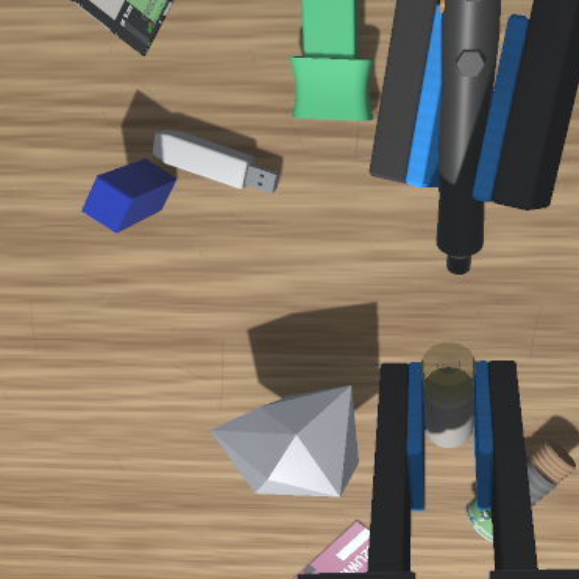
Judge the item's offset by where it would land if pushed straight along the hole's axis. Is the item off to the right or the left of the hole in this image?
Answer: The right
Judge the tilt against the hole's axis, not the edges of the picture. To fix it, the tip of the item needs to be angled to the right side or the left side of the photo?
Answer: It needs to be angled to the right side.
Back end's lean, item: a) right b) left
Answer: a
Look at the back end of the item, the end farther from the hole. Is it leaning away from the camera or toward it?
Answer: Away
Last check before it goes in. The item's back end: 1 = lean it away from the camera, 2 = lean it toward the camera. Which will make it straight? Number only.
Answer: 2
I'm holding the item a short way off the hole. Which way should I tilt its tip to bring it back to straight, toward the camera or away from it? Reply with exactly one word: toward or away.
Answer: away
